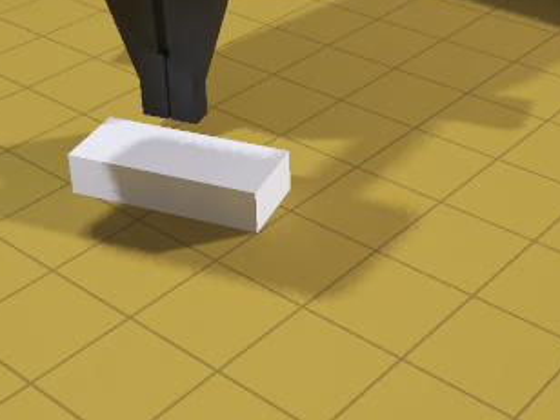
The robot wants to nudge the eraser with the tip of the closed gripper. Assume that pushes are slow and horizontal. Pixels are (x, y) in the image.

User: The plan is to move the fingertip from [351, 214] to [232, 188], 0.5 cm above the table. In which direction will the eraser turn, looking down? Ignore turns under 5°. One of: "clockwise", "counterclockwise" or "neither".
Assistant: neither
